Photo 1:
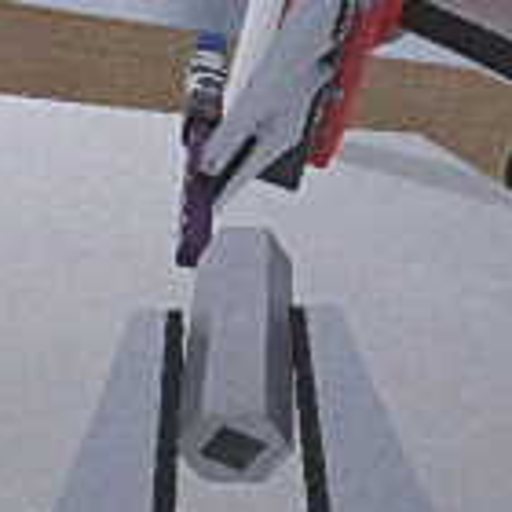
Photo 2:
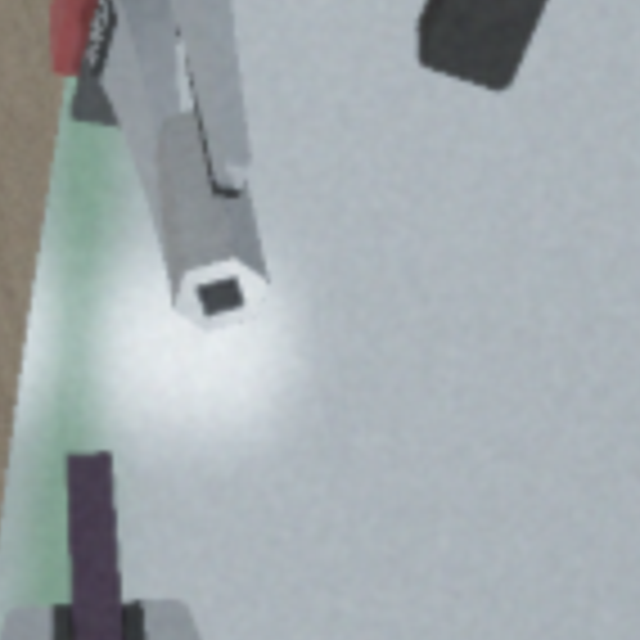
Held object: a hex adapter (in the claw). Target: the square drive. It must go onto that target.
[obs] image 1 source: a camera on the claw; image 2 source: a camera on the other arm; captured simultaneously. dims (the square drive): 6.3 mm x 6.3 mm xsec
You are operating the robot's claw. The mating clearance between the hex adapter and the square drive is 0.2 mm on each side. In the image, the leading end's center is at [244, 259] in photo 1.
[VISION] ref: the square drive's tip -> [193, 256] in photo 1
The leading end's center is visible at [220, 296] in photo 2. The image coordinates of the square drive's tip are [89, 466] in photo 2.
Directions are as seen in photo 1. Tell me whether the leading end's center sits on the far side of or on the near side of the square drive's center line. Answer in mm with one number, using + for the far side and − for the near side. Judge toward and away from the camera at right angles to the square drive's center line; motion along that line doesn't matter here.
-20
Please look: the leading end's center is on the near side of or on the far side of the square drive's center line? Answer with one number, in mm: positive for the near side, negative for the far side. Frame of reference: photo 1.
+20
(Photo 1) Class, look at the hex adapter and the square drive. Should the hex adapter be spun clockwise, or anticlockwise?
anticlockwise
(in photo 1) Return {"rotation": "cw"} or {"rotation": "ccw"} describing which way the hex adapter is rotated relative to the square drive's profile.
{"rotation": "cw"}
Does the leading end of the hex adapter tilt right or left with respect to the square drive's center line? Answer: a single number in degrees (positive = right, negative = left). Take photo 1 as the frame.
+2.7
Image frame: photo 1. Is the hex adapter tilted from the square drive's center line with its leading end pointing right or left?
right
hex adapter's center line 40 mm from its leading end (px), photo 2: [197, 153]
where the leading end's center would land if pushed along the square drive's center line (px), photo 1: [243, 176]
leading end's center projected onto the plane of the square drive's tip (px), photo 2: [244, 431]
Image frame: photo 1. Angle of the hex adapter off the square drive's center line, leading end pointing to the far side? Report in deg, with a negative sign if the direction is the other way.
+1.8
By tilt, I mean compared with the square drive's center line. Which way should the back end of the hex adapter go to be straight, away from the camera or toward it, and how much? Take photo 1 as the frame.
Away from the camera, 1.8 degrees.
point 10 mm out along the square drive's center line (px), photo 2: [87, 412]
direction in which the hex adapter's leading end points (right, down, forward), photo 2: [0.04, 0.53, -0.85]
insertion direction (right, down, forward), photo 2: [0.07, 0.57, -0.82]
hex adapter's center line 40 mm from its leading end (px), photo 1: [234, 427]
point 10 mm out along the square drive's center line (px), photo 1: [191, 286]
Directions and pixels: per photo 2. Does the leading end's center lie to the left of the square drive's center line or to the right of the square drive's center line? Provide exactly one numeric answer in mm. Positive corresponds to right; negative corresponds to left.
+21
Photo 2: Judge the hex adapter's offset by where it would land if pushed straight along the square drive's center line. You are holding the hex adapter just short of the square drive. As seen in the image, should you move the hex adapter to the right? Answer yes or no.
No
